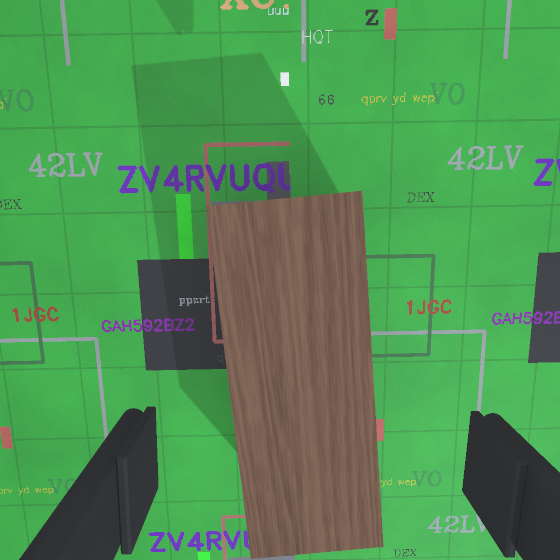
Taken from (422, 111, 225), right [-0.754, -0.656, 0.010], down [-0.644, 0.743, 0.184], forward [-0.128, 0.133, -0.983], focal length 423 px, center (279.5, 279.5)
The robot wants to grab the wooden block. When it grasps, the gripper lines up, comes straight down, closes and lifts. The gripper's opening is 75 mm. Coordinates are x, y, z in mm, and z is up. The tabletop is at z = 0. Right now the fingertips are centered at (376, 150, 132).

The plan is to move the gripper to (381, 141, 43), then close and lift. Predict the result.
It's held firmly, and lifts cleanly.
